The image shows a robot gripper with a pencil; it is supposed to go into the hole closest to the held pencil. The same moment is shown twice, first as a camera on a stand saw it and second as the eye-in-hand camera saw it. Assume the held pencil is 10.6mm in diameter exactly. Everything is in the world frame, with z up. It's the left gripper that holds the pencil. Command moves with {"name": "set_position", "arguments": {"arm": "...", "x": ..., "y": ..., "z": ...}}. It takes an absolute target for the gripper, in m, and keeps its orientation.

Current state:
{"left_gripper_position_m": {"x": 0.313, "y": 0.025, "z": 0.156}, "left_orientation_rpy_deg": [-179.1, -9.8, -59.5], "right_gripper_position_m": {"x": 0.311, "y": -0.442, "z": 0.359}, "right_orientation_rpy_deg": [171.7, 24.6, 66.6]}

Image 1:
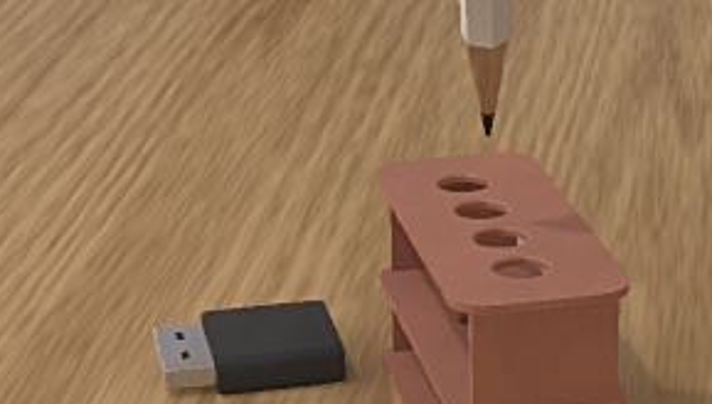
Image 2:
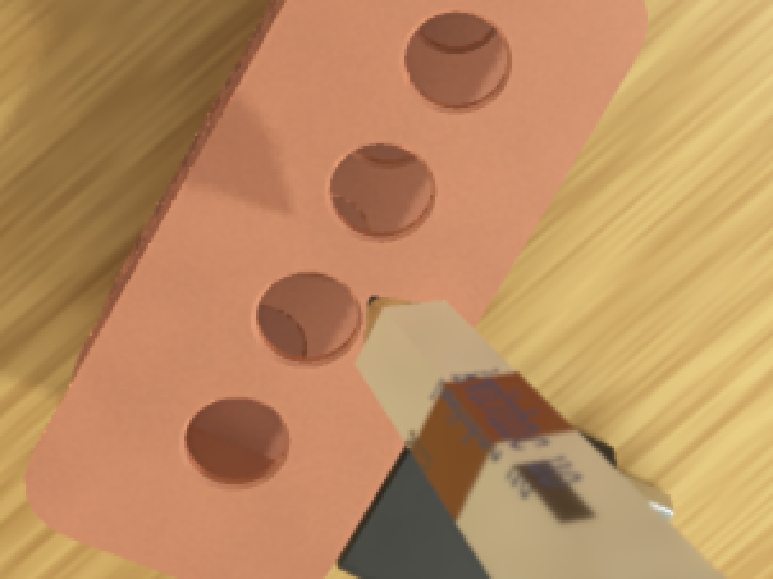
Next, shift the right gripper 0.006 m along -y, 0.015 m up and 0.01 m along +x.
{"name": "set_position", "arguments": {"arm": "right", "x": 0.321, "y": -0.448, "z": 0.374}}
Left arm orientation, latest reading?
[-179.1, -9.8, -59.5]
